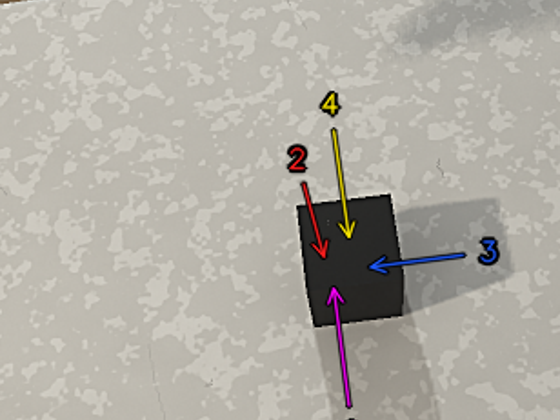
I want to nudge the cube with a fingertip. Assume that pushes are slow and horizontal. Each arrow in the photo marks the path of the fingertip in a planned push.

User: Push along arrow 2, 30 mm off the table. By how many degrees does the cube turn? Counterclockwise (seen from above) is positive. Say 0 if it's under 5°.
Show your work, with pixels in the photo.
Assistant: The push goes from (303, 183) to (323, 256).
In the photo, it goes mostly down.
The center of mass is at (351, 262). Projected to the push's height, it's at (350, 252).
The push's line passes left of the center of mass.
Pushing down, left of the center of mass, turns it counterclockwise.
Answer: 31
